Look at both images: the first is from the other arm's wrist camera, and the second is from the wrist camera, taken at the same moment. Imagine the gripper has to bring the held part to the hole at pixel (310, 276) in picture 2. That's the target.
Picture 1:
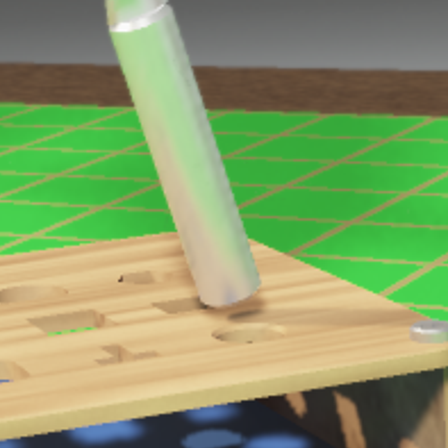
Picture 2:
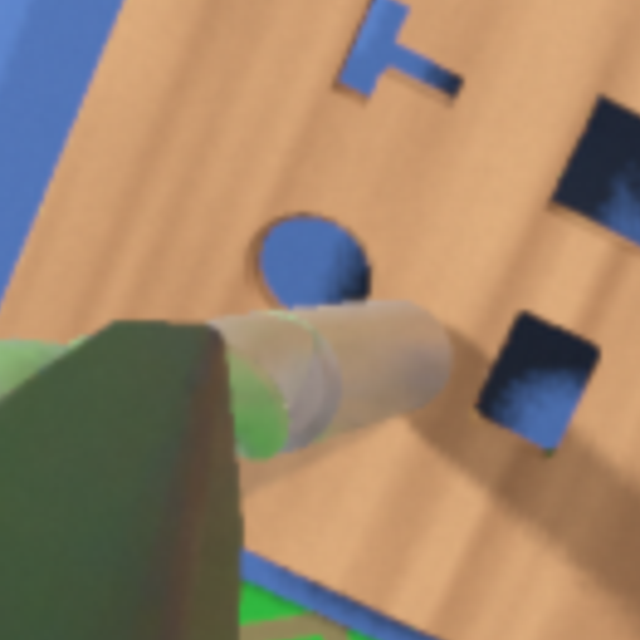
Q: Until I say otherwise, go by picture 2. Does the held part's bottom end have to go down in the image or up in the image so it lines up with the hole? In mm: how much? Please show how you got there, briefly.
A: Leading end at (396, 356), hole at (310, 276)
Gap along the axis ≈ 3.5 mm
Pushed straight in, it lands at (406, 342)
Its miss has a component of 67.3 px down in the image
Scale that way ≈ 11.2 px/mm
Offset = 67.3 / 11.2 = 6.0 mm
So: Up, 6.0 mm

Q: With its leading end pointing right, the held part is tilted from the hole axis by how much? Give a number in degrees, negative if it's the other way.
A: -5

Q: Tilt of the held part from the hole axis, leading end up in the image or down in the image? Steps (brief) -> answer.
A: Leading end at (396, 356)
50 mm back along its center line: (256, 386)
If it were straight, that would be at (211, 600)
The difference has a component of 202.7 px up in the image
At about 14.01 px/mm, that's 202.7 / 14.01 = 14.5 mm
Its rear end leans asin(14.5 / 50) = 17° that way, so its leading end points down in the image
So: Down

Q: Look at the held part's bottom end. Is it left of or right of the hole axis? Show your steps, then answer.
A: Leading end at (396, 356), hole at (310, 276)
Gap along the axis ≈ 3.5 mm
Pushed straight in, it lands at (406, 342)
Its miss has a component of 87.1 px right
Scale that way ≈ 11.69 px/mm
Offset = 87.1 / 11.69 = 7.5 mm
So: Right
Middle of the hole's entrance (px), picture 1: (249, 332)
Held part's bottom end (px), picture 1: (232, 295)
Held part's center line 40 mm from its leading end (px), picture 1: (153, 58)
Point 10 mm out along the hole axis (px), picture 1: (246, 267)
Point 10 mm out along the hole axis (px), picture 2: (276, 313)
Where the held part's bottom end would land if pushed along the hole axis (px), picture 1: (233, 317)

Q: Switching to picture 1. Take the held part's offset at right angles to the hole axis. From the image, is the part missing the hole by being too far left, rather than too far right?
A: Yes

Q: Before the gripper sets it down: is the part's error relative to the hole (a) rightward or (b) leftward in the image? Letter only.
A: b

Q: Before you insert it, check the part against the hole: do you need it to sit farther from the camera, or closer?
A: Closer
